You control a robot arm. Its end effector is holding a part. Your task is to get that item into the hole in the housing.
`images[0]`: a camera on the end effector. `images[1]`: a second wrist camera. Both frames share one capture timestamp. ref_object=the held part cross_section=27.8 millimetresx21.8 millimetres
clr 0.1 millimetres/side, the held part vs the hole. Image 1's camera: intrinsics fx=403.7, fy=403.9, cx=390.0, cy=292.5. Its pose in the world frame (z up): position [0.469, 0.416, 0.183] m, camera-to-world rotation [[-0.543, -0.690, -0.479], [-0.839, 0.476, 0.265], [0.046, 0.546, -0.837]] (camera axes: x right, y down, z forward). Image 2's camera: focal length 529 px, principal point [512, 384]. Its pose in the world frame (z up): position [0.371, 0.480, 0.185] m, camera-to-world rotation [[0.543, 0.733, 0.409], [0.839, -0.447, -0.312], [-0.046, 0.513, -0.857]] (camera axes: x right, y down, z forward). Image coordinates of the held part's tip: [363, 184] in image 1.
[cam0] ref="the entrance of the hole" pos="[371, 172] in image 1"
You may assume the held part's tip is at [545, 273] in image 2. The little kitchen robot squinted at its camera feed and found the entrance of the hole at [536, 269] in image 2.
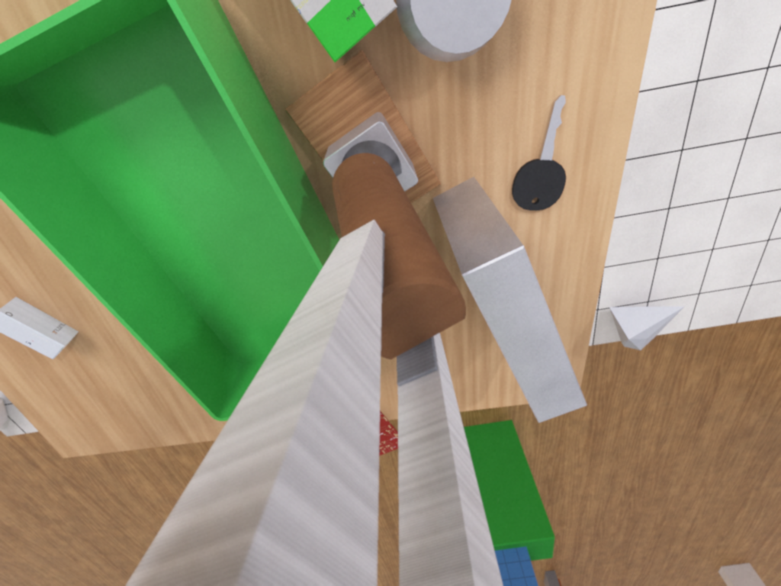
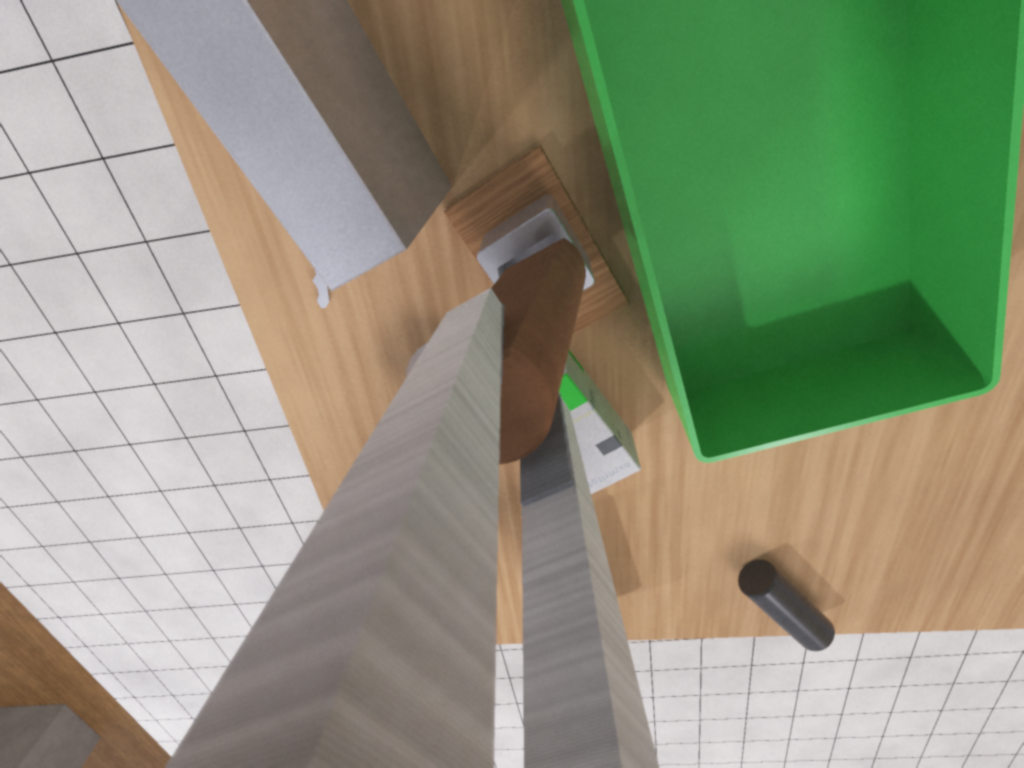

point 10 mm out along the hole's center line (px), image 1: [371, 179]
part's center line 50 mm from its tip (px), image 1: [383, 239]
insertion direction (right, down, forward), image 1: [-0.05, -0.55, 0.84]
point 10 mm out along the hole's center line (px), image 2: [535, 279]
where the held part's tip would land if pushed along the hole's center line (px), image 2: [545, 263]
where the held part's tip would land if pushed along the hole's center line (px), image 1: [364, 177]
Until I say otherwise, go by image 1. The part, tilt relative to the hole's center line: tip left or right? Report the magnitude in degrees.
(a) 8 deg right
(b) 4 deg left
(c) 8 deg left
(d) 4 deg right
c
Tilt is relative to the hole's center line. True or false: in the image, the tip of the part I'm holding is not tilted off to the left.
False
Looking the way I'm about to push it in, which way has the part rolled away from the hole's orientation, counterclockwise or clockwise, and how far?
Clockwise, 2°.
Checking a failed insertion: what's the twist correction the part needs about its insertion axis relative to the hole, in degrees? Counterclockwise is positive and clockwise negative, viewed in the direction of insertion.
2°
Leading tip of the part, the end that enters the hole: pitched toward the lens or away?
Toward the lens
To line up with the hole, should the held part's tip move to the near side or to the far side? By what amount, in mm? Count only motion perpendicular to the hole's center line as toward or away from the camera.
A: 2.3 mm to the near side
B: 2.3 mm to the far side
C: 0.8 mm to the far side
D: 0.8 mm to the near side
A
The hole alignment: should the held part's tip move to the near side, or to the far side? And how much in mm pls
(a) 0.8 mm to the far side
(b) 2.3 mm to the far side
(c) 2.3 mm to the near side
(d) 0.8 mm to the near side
c
